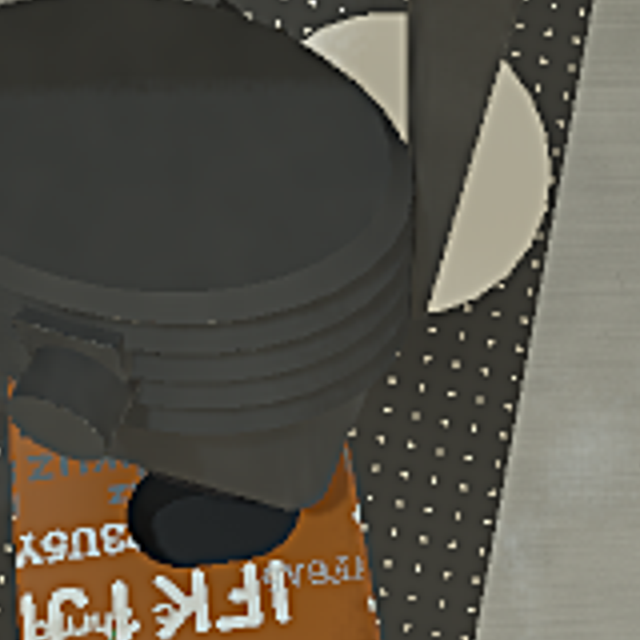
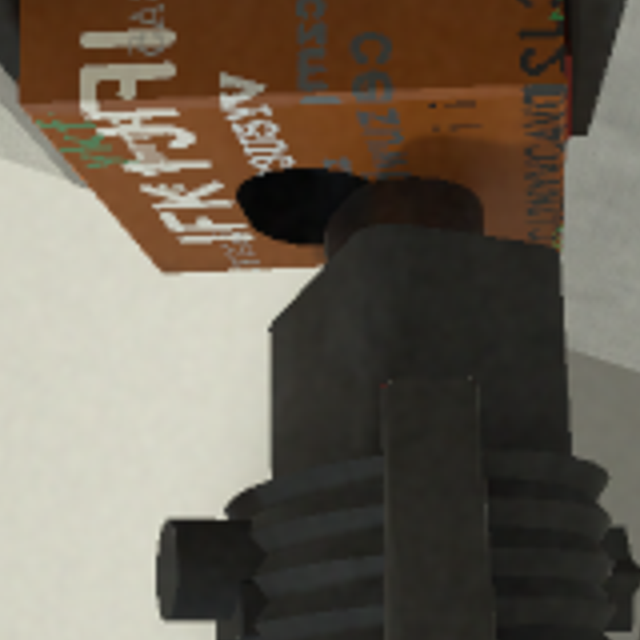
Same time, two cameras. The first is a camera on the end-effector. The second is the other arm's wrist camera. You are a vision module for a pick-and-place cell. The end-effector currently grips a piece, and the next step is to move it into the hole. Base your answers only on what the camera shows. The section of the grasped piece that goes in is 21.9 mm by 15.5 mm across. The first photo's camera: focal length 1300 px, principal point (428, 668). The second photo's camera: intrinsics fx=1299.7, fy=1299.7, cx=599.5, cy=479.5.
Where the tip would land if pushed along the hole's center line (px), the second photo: (403, 209)
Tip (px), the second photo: (403, 214)
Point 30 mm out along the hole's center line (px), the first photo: (177, 369)
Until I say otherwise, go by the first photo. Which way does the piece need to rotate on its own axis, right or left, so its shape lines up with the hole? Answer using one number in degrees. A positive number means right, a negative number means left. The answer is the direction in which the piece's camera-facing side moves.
27.1
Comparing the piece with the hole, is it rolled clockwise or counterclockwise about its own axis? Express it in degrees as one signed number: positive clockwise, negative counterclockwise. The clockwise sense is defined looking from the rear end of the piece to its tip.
27.1
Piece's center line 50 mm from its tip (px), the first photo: (142, 158)
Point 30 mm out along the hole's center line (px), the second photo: (322, 472)
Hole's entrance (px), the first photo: (213, 509)
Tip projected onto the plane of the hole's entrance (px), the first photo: (212, 445)
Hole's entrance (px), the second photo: (316, 210)
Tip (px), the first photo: (212, 443)
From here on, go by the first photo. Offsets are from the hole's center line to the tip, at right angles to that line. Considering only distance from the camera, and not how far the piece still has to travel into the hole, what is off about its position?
It is too far from the camera
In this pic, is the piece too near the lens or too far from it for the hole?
Too far
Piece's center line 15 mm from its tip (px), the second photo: (407, 342)
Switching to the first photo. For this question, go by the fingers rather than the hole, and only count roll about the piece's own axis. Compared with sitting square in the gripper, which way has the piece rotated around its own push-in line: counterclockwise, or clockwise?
It has rotated clockwise, by 21.0 degrees.
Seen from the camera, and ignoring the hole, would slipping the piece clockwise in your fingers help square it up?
No
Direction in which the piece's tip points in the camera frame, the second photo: [-0.06, -0.98, 0.19]
